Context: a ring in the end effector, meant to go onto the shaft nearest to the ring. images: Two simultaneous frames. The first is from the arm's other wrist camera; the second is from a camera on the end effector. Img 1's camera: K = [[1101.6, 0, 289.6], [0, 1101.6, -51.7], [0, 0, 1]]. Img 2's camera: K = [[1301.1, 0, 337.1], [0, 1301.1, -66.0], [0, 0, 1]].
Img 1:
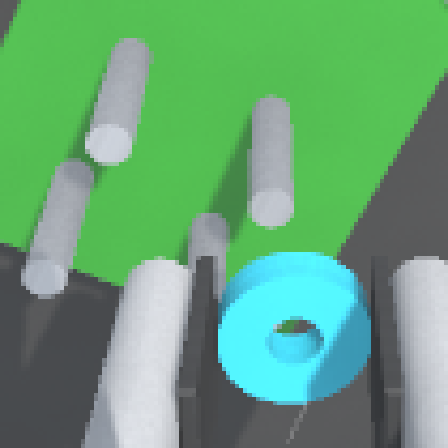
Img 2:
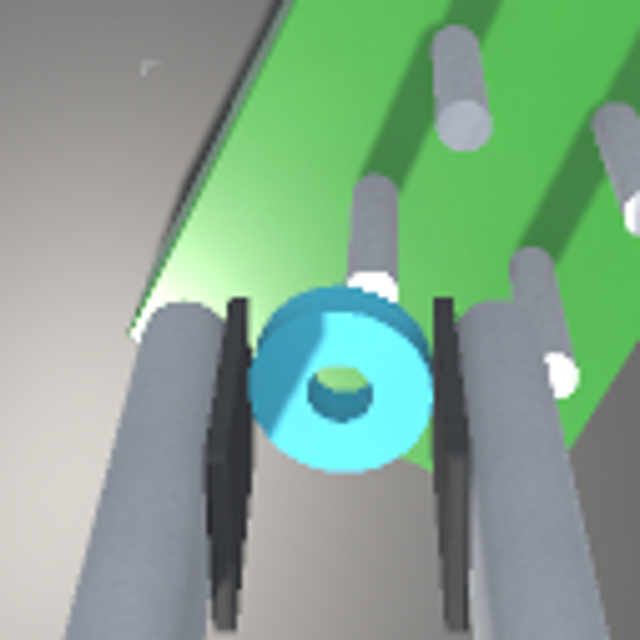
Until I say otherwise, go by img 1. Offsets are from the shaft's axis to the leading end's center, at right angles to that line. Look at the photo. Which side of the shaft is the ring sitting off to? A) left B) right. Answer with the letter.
B
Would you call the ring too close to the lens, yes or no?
No
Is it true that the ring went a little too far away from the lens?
Yes
